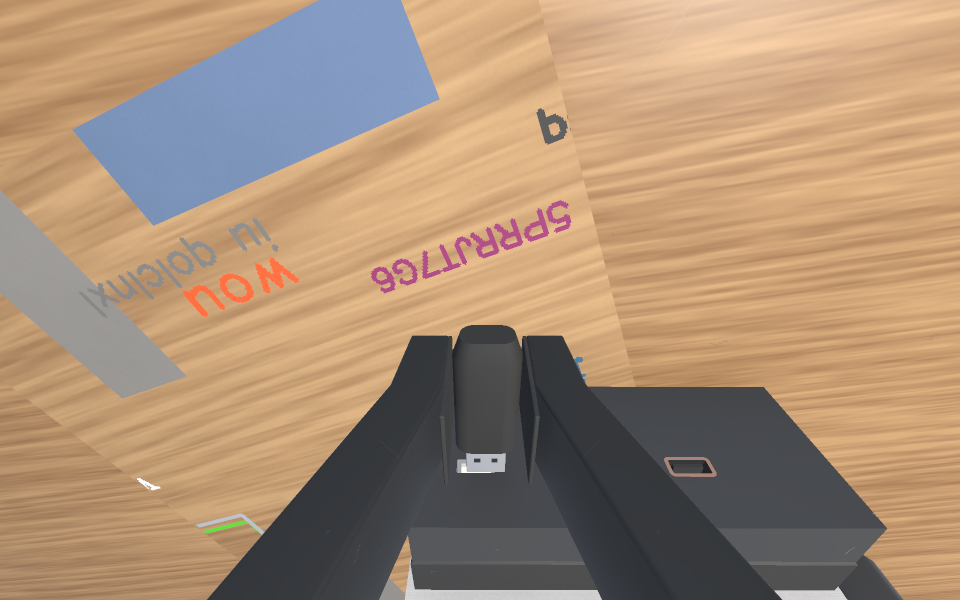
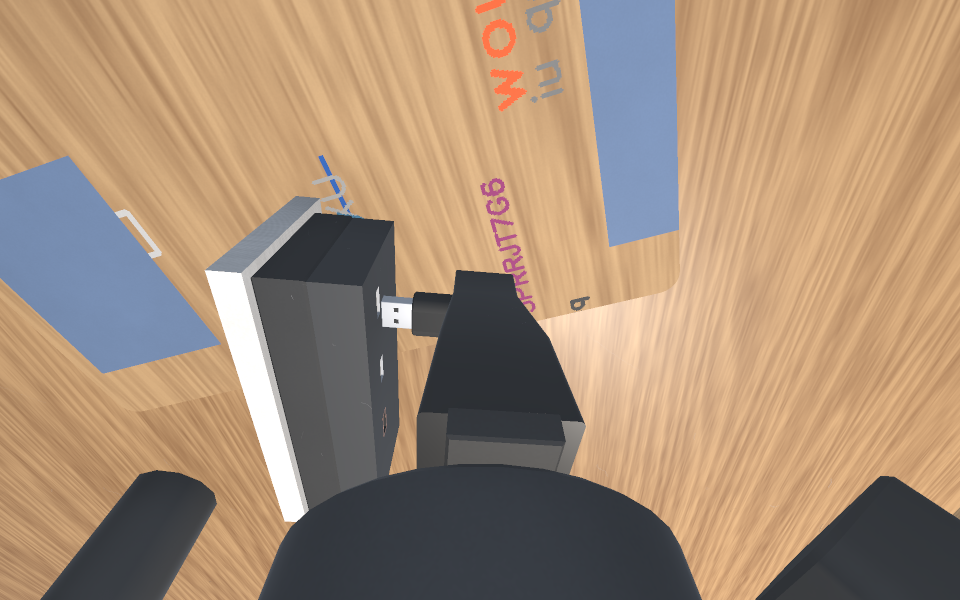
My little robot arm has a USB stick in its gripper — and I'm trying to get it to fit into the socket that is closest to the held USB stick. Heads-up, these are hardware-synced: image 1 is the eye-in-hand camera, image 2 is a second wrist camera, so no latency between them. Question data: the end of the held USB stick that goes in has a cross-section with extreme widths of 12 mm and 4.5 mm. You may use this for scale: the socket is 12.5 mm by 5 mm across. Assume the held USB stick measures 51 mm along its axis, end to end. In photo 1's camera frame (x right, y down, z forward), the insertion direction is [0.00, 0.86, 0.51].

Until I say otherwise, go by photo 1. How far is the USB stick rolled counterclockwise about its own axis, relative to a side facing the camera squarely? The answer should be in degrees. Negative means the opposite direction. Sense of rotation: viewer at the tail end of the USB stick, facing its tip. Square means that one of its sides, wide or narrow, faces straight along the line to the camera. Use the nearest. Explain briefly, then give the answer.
Across its tip, its midline runs from (466, 466) to (504, 466)
Square to the camera, that would run from (466, 465) to (504, 466)
So it's rolled about 2° counterclockwise
Answer: 2

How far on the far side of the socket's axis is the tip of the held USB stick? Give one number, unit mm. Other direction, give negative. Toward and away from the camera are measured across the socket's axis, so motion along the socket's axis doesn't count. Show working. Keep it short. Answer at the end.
Photo 1: tip at (485, 466), socket at (476, 466)
Photo 2: tip at (382, 311), socket at (378, 302)
Let g be the gap along the axis, d the offset away from photo 1's camera, and s the offset to the right in photo 1
s ≈ 2.9 mm
In photo 1 it looks 0.0 mm out along the axis: 0.6 g + 0.8 d - 0.01 s = 0.0
In photo 2 it looks 1.9 mm out along the axis: 0.98 g + 0.17 d + 0.11 s = 1.9
Solving: g = 1.8 mm, d = -1.3 mm
Answer: -1.3

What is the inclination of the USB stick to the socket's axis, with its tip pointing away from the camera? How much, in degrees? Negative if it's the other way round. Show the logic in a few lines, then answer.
If it were straight, the USB stick would be seen about 37° from end-on
It's seen about 37° from end-on
Its tail end leans 37 - 37 = 0°
Answer: 0
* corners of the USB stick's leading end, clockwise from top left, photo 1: (466, 459), (504, 460), (504, 472), (466, 472)
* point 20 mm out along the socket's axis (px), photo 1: (476, 422)
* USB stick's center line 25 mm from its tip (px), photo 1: (486, 409)
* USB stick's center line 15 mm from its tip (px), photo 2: (421, 314)
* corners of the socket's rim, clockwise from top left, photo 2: (378, 285), (380, 312), (377, 319), (375, 292)
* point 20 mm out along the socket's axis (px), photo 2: (429, 306)
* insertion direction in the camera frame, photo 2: [-1.00, -0.08, -0.05]
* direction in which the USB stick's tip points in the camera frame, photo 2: [-1.00, -0.08, -0.05]
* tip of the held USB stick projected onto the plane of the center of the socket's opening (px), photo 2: (377, 310)
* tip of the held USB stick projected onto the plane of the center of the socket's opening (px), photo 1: (485, 469)
